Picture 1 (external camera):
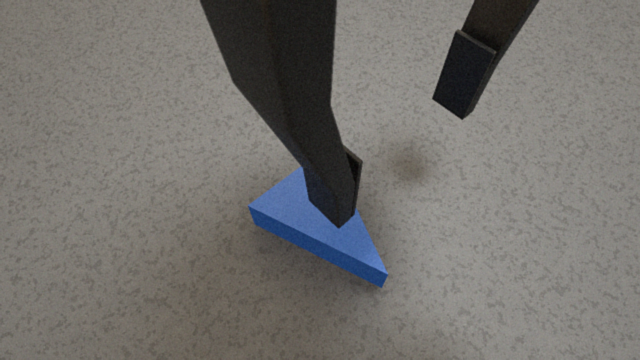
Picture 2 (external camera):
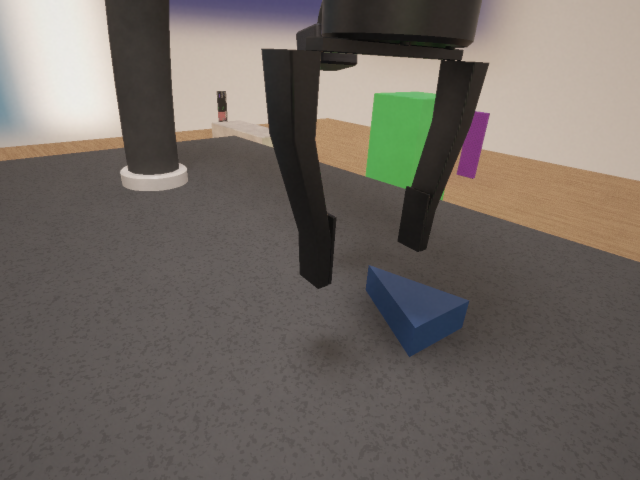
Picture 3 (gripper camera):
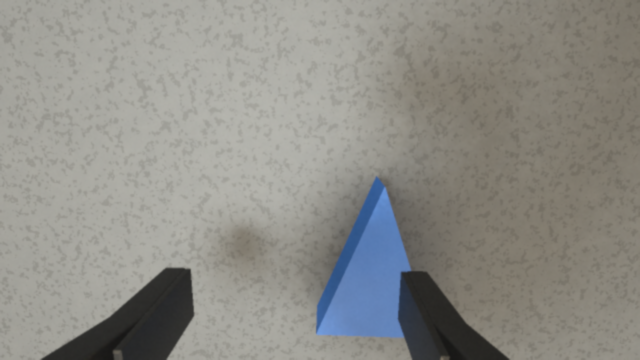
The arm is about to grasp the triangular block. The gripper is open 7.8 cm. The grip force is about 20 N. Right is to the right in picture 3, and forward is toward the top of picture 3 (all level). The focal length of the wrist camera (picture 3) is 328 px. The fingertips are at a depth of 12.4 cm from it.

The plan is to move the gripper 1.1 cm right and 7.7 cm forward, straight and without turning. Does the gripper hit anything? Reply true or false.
false

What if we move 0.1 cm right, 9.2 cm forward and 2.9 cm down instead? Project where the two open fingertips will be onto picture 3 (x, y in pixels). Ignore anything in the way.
(204, 47) and (396, 49)

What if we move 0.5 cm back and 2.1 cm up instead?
(168, 343) and (412, 347)

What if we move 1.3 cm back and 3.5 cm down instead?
(223, 278) and (381, 280)

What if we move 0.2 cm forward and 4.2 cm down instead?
(225, 243) and (380, 245)

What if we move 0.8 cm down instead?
(201, 280) and (394, 283)

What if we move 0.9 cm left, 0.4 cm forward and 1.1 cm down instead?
(180, 268) and (371, 271)

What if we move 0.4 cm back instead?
(194, 301) and (398, 304)
